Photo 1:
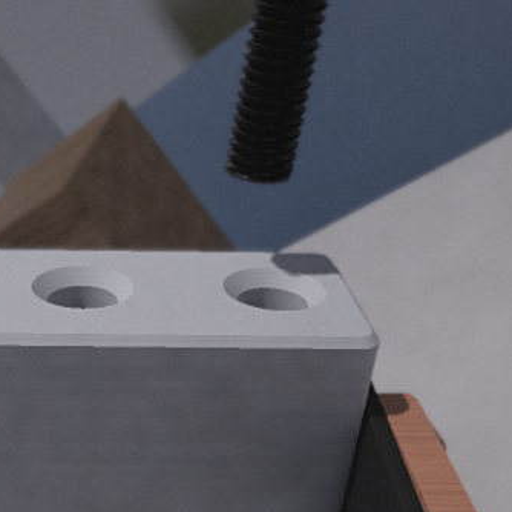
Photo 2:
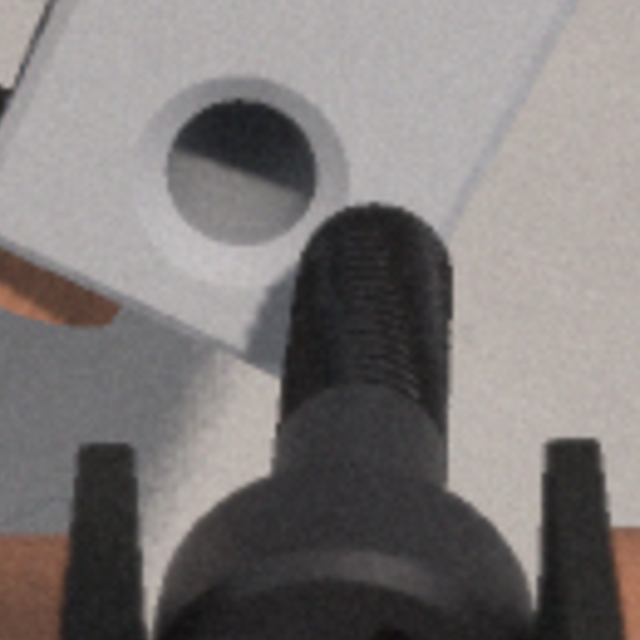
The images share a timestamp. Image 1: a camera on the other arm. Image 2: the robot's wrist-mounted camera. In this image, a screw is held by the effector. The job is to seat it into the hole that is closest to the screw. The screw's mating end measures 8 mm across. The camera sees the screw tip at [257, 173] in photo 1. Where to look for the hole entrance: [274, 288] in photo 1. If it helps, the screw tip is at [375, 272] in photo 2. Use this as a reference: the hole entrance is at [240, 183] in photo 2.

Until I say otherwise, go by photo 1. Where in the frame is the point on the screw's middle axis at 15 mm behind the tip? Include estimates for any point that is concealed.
[285, 31]

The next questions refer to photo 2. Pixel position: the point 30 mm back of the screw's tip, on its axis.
[352, 551]

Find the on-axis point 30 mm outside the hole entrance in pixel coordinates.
[214, 388]

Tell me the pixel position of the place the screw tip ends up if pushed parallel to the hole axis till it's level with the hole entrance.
[374, 205]

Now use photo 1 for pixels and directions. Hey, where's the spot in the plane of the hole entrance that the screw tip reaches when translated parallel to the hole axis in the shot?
[245, 264]

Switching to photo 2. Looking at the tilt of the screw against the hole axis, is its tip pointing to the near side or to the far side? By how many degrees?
near side, 4°

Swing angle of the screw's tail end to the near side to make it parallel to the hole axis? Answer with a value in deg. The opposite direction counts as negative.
4

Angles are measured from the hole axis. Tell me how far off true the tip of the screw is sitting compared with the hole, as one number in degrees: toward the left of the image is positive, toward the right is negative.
-2°

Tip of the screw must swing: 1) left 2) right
1

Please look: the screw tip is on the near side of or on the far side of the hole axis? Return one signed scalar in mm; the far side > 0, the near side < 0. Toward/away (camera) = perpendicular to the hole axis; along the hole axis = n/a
1

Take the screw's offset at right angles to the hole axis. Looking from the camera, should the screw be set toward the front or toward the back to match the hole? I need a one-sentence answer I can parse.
It should be set toward the front.

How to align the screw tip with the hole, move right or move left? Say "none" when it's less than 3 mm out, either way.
left

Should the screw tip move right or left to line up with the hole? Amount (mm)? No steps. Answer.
left, 7 mm

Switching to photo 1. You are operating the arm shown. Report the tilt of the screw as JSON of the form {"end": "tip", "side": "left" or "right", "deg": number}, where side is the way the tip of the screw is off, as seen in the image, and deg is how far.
{"end": "tip", "side": "left", "deg": 4}
